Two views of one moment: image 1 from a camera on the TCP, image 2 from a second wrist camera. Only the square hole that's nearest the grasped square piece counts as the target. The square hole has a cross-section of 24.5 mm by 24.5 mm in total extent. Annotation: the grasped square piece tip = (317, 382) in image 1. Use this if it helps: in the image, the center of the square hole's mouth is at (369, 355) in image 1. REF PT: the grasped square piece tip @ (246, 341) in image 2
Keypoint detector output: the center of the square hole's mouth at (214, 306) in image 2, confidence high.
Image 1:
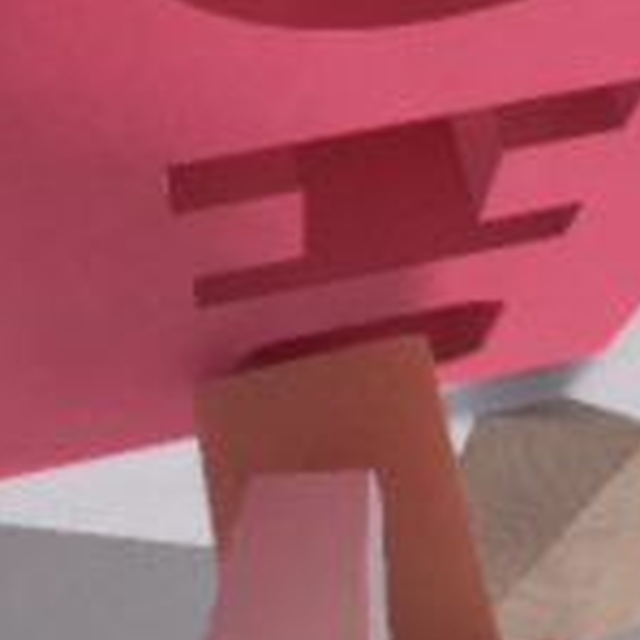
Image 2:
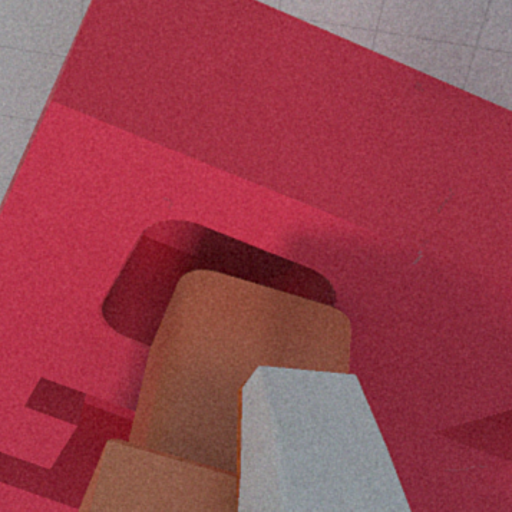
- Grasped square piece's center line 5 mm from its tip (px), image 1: (328, 437)
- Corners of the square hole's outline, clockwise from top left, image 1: (236, 349), (510, 293), (477, 359), (247, 408)
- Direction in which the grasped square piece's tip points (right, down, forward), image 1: [-0.21, -0.86, 0.46]
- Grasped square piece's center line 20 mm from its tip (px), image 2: (224, 497)
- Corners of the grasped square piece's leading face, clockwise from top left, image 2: (186, 262), (359, 315), (301, 412), (143, 366)
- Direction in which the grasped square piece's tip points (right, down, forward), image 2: [0.12, -0.57, 0.81]
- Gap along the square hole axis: 1.9 mm
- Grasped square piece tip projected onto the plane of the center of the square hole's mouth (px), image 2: (248, 329)
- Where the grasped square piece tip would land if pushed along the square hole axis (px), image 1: (313, 362)
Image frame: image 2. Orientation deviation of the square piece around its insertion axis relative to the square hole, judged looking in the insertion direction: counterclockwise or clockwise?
counterclockwise
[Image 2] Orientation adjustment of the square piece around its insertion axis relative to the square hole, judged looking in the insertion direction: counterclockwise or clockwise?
clockwise
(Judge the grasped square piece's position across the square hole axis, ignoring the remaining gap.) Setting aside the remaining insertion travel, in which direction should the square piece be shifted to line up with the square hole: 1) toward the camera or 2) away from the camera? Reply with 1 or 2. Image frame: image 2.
1
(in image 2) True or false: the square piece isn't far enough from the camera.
False
